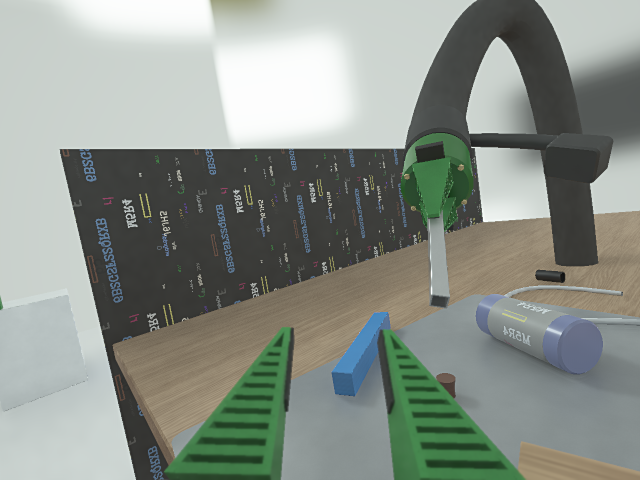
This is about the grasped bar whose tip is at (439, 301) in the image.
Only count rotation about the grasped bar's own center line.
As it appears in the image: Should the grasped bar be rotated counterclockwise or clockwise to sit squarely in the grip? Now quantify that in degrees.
counterclockwise, 16°
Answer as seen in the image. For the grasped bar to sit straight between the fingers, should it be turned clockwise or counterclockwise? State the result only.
counterclockwise
